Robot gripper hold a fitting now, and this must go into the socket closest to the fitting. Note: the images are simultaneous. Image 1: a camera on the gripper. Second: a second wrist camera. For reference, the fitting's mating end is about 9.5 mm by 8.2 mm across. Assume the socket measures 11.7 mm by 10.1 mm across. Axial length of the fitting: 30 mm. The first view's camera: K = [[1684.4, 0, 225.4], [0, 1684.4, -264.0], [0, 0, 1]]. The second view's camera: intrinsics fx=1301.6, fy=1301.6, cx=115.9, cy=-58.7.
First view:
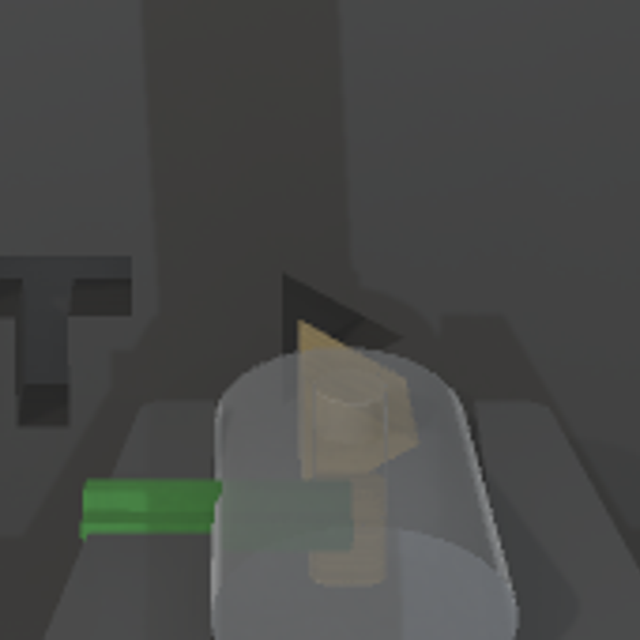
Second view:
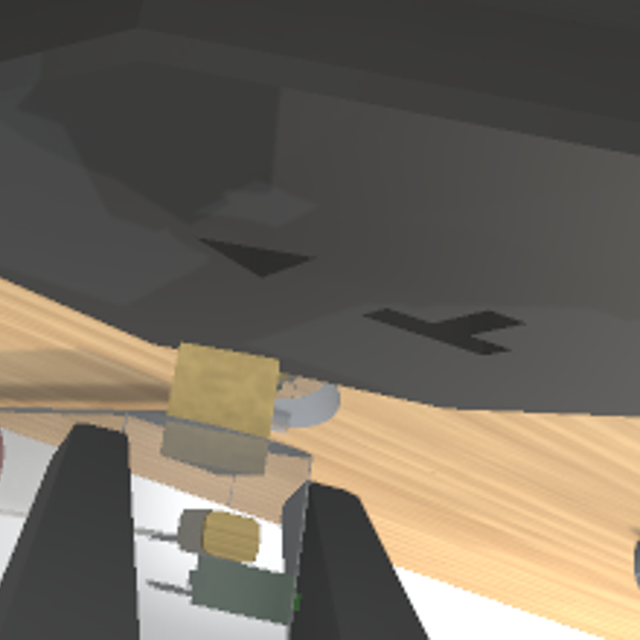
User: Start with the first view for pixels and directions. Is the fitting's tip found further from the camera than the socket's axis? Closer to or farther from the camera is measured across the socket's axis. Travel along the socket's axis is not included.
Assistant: No
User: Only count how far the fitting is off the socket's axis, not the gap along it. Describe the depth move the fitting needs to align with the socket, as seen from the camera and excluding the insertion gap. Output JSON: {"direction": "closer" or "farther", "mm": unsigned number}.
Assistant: {"direction": "farther", "mm": 1.6}
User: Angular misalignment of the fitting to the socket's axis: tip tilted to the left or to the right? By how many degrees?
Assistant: 1° right
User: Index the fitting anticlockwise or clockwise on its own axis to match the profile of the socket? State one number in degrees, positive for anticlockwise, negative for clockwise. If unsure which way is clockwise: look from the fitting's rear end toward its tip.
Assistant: 0
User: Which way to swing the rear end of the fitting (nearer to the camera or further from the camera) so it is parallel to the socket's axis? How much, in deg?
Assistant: 2° further
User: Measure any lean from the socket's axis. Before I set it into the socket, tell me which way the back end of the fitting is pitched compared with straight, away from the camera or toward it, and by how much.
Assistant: Toward the camera by 2°
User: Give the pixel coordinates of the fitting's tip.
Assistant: (334, 376)
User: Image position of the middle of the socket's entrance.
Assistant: (322, 338)
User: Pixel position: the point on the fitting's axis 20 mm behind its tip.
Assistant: (352, 521)
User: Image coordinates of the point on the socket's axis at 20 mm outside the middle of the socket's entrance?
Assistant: (346, 473)
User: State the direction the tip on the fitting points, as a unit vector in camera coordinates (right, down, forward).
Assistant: [0.00, -0.10, 1.00]
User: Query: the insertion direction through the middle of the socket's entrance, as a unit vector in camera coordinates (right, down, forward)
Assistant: [-0.03, -0.13, 0.99]
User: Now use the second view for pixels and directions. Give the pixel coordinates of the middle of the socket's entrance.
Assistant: (257, 258)
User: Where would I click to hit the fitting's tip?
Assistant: (232, 356)
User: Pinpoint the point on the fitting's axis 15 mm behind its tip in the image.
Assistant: (205, 526)
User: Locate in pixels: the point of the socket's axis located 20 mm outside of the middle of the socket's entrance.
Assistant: (219, 474)
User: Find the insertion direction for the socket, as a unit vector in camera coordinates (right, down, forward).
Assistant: [0.22, -0.86, 0.47]
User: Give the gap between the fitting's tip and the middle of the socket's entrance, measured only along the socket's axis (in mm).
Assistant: 9.3
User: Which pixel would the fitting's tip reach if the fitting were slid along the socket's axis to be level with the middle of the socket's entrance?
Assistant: (249, 260)
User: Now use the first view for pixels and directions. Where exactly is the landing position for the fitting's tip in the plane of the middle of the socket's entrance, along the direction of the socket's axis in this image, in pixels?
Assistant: (324, 320)
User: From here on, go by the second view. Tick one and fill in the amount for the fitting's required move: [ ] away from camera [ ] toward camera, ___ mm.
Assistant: Toward camera, 1.5 mm
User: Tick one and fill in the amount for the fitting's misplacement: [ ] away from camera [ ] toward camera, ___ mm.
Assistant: Away from camera, 1.5 mm
